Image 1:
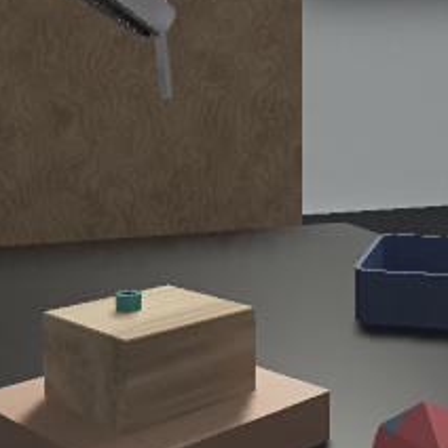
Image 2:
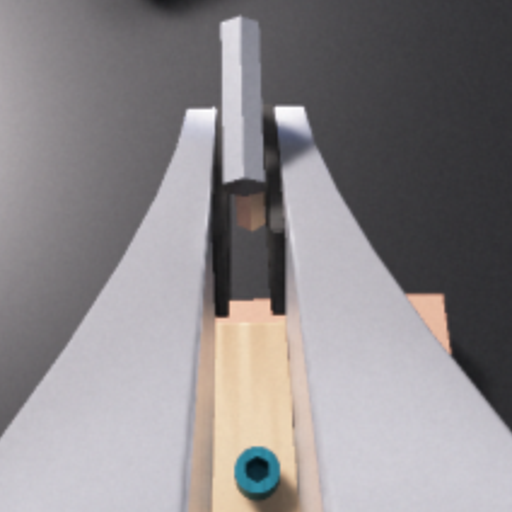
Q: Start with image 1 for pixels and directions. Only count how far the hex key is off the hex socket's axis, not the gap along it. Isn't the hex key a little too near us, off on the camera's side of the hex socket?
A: No

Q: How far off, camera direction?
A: 11 mm too far from the camera.

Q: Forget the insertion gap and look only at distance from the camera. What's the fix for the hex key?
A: Move it toward the camera.

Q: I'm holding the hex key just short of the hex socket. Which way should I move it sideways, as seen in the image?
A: Left.

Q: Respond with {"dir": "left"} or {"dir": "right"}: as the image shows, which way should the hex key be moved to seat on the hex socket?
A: {"dir": "left"}

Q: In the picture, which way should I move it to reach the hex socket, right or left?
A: left

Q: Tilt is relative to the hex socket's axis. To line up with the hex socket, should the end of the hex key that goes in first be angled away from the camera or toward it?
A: toward

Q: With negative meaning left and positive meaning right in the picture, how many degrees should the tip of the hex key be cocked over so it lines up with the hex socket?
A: -5°

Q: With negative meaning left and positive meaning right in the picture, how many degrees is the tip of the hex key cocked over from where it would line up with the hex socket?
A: 5°
